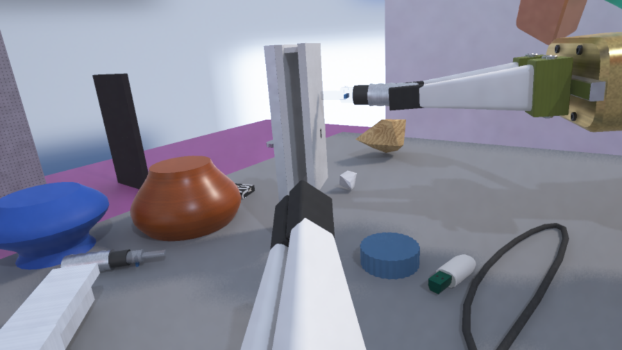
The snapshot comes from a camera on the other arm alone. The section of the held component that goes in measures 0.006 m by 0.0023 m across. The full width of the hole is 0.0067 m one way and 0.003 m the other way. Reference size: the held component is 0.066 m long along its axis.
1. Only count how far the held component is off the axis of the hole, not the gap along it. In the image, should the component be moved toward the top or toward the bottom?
Bottom

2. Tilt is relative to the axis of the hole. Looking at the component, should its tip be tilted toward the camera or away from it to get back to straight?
toward

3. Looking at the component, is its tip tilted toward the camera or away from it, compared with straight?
away

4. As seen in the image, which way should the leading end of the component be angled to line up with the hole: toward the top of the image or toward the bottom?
bottom

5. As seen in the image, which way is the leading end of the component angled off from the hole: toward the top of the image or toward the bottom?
top

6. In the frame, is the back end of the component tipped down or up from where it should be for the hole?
down
